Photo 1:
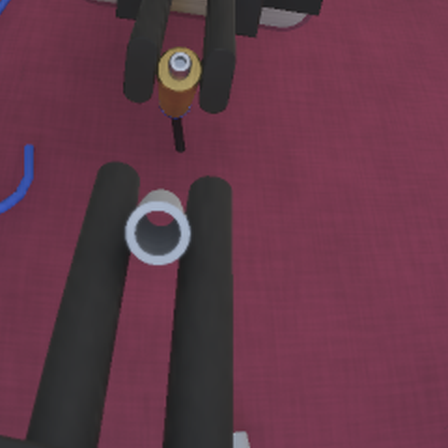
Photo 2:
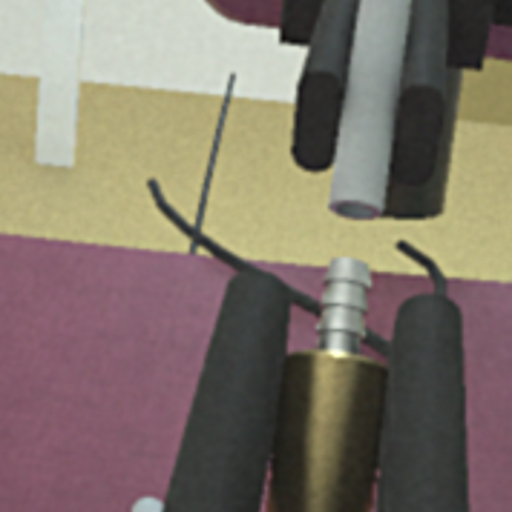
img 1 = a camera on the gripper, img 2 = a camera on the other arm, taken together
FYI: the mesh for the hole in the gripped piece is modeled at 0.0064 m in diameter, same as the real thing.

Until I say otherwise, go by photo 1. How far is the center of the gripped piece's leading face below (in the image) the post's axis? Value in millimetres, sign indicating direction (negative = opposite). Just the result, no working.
34.5
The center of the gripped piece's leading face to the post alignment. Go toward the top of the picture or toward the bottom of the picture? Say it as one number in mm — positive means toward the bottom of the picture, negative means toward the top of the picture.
-34.5
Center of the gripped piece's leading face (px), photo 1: (160, 210)
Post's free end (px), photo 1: (180, 61)
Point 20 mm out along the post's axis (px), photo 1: (182, 46)
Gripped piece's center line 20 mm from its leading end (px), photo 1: (159, 218)
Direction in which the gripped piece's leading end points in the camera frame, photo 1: [-0.11, 0.13, 0.99]
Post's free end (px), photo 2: (349, 263)
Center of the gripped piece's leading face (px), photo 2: (355, 211)
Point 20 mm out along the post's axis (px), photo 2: (370, 115)
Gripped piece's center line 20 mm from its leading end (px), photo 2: (370, 101)
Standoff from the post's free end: 19.1 mm
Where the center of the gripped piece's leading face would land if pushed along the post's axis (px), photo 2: (339, 325)
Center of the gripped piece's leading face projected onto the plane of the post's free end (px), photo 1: (161, 205)
